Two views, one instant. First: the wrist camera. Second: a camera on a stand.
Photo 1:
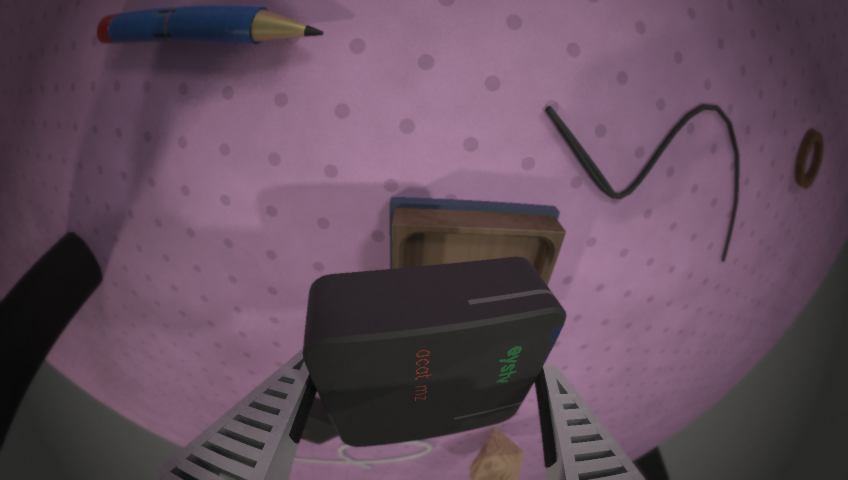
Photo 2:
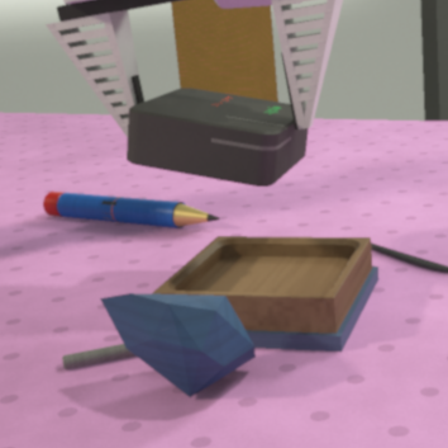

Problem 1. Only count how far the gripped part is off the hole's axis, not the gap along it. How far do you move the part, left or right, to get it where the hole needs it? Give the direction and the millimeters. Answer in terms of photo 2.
15 mm right
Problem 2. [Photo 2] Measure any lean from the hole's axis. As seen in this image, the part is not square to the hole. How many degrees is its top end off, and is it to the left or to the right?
10.0 degrees, to the right
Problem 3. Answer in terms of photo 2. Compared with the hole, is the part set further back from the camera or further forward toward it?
Further back
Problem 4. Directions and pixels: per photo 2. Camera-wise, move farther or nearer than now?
Nearer
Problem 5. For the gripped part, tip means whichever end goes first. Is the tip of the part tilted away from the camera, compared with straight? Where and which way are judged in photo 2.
Yes
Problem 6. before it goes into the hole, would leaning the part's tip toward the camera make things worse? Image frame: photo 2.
no
